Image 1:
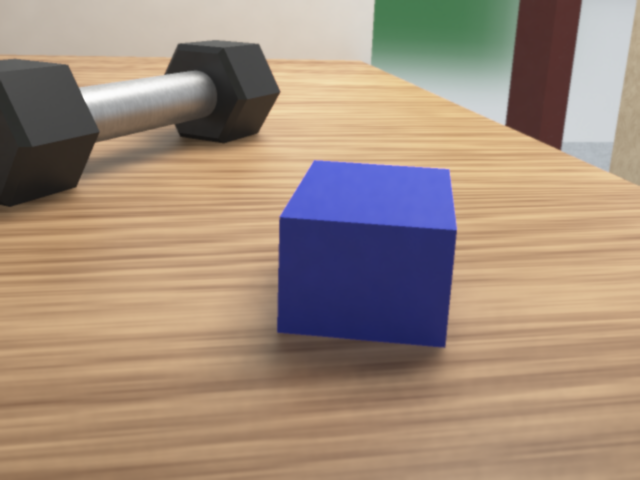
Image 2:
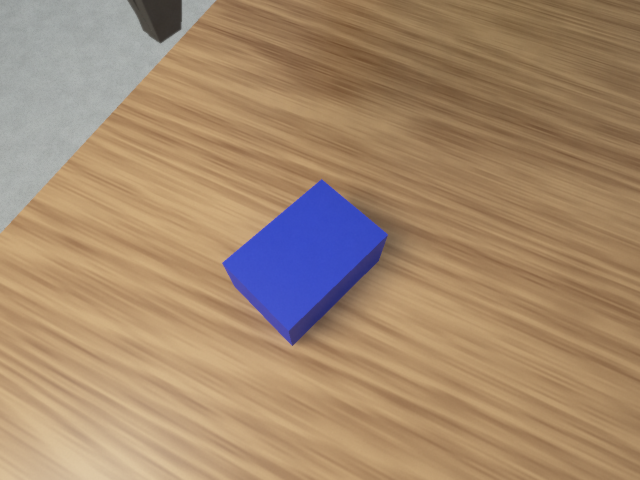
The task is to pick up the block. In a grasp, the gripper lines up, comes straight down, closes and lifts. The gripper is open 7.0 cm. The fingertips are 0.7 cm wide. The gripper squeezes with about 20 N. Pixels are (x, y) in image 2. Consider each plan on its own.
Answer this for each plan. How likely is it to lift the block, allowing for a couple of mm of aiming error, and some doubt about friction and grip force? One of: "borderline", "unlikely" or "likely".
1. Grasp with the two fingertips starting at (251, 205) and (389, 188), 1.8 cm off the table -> unlikely
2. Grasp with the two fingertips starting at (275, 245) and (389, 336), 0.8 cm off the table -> borderline
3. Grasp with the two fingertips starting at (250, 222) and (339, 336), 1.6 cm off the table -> likely
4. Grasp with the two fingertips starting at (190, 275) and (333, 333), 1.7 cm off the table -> unlikely
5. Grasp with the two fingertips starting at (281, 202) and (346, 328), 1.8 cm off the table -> likely
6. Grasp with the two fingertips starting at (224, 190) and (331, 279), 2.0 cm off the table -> unlikely
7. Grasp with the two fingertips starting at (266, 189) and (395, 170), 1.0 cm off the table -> unlikely
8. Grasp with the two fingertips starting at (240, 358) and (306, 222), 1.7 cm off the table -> unlikely
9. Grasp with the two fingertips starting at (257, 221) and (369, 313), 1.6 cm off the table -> likely
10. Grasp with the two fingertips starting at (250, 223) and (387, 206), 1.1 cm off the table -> unlikely
